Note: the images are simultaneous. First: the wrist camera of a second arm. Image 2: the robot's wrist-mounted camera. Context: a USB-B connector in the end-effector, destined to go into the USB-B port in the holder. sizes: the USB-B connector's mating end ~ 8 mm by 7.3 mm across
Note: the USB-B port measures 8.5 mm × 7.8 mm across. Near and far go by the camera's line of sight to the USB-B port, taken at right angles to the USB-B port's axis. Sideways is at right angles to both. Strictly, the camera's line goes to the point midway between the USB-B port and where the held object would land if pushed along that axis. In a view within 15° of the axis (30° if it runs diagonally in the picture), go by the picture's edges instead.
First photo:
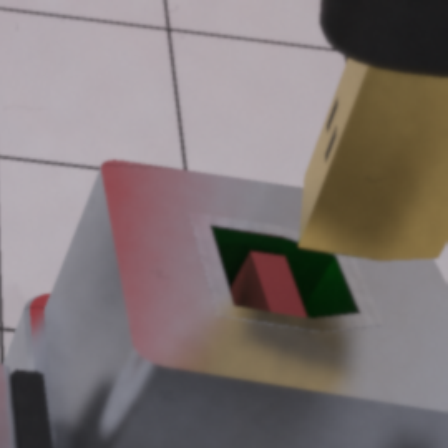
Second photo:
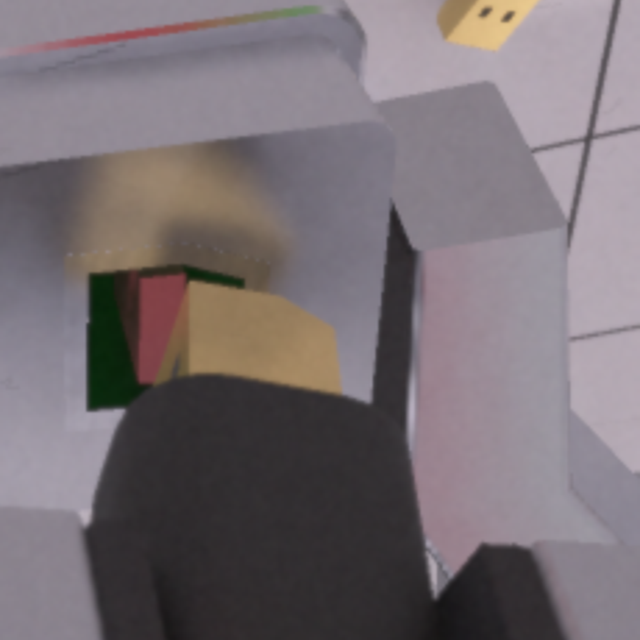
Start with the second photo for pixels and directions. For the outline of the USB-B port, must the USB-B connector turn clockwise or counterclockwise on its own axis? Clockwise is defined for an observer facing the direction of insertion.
counterclockwise
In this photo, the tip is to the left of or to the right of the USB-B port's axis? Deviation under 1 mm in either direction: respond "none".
right
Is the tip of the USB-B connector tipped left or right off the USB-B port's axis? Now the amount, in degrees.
right, 7.9°
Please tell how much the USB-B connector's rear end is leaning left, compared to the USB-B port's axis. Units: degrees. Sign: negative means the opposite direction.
7.9
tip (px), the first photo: (366, 223)
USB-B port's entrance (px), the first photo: (284, 274)
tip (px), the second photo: (239, 359)
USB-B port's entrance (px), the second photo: (163, 336)
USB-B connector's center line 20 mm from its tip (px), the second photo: (248, 580)
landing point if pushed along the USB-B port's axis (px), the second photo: (226, 323)
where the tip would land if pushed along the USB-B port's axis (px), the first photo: (332, 277)
